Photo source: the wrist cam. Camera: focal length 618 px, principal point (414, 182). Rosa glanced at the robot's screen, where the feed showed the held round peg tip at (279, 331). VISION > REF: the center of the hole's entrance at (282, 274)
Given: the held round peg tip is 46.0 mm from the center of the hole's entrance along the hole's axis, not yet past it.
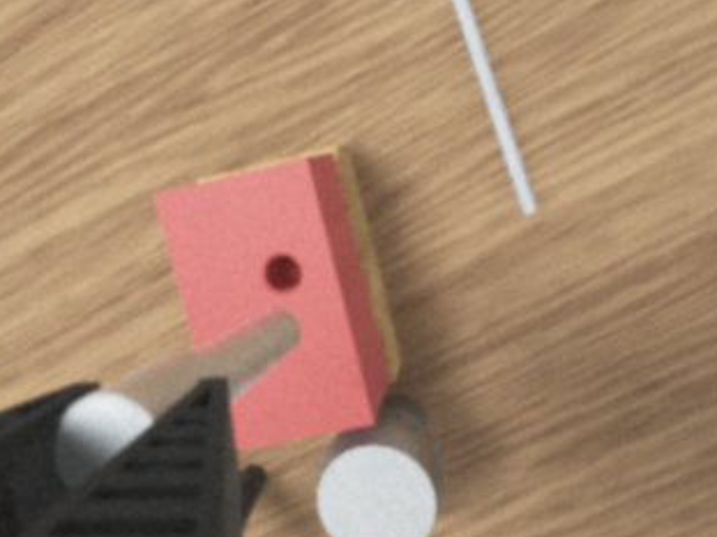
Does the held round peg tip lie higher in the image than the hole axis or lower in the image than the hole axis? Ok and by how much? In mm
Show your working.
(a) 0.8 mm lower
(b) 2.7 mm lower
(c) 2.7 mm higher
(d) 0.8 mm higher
Tip at (279, 331), hole at (282, 274)
Gap along the axis ≈ 46.0 mm
Pushed straight in, it lands at (324, 283)
Its miss has a component of 8.3 px toward the bottom of the picture
Scale that way ≈ 3.09 px/mm
Offset = 8.3 / 3.09 = 2.7 mm
Answer: b
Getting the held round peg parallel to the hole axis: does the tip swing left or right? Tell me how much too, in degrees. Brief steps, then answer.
Tip at (279, 331)
50 mm back along its center line: (173, 405)
If it were straight, that would be at (184, 432)
The difference has a component of 10.2 px left
At about 5.89 px/mm, that's 10.2 / 5.89 = 1.7 mm
Its rear end leans asin(1.7 / 50) = 2° that way, so its tip points right
Answer: Left, 2°
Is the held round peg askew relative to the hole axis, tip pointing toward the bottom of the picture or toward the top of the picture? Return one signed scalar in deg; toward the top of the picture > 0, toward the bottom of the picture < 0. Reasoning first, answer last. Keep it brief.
Tip at (279, 331)
50 mm back along its center line: (173, 405)
If it were straight, that would be at (184, 432)
The difference has a component of 26.1 px toward the top of the picture
At about 5.9 px/mm, that's 26.1 / 5.9 = 4.4 mm
Its rear end leans asin(4.4 / 50) = 5° that way, so its tip points toward the bottom of the picture
Answer: -5
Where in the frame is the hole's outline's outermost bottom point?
(282, 293)
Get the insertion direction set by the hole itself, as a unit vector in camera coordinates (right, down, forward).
[0.09, -0.09, 0.99]
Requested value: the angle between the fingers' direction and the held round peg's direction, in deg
12°
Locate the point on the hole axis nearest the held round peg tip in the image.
(224, 318)
